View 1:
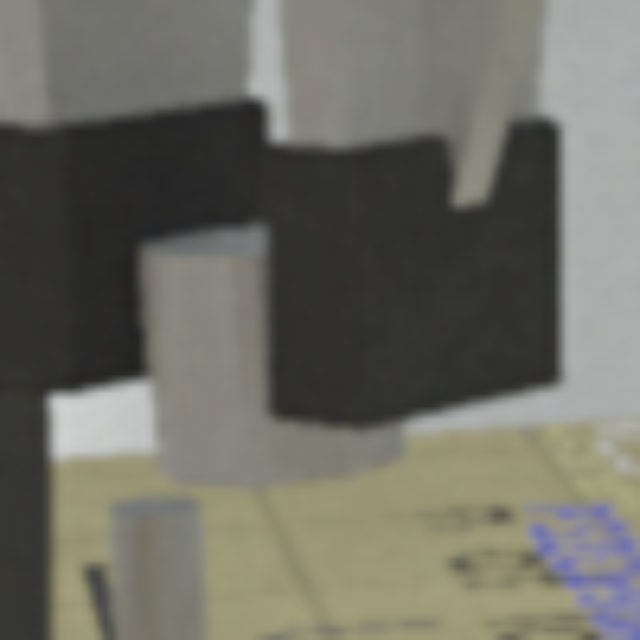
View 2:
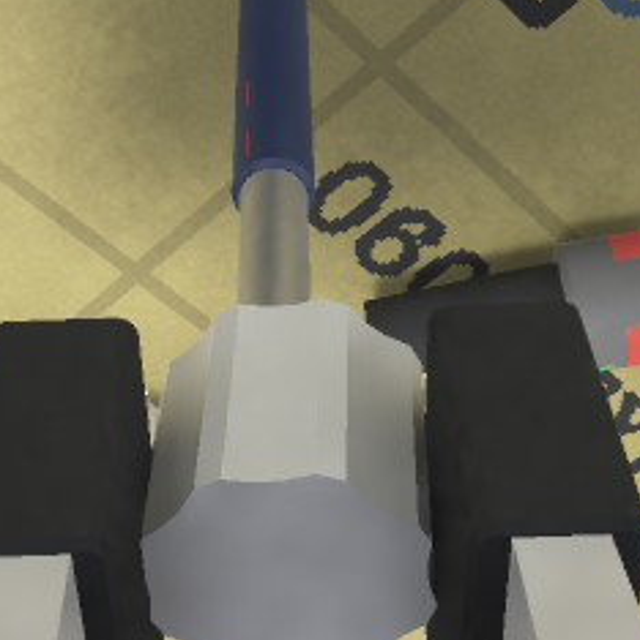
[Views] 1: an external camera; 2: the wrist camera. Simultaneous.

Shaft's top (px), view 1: (155, 505)
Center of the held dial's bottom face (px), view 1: (282, 467)
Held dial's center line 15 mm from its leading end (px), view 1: (264, 245)
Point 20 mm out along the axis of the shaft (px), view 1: (140, 203)
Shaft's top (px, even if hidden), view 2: (273, 519)
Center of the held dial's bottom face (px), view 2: (296, 399)
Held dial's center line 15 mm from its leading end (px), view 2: (286, 577)
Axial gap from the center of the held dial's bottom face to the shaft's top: 0.5 mm
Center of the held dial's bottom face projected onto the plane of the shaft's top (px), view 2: (296, 393)
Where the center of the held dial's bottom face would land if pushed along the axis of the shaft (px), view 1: (283, 475)

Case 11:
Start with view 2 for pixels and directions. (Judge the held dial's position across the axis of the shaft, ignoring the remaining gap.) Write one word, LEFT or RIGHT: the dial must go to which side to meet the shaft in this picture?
LEFT

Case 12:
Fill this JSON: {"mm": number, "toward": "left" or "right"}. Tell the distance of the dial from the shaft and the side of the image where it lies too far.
{"mm": 1.6, "toward": "right"}

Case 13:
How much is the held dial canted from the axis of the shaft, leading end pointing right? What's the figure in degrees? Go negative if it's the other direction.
3

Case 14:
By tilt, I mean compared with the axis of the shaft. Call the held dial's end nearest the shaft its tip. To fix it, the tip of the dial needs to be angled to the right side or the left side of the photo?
It needs to be angled to the left side.

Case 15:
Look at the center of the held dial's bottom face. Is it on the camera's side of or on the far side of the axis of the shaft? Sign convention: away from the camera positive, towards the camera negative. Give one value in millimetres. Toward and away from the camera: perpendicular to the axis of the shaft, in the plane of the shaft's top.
-11.5

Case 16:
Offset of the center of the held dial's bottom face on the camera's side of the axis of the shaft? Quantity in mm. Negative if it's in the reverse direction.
11.5

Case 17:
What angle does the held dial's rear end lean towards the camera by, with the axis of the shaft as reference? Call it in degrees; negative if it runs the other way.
0
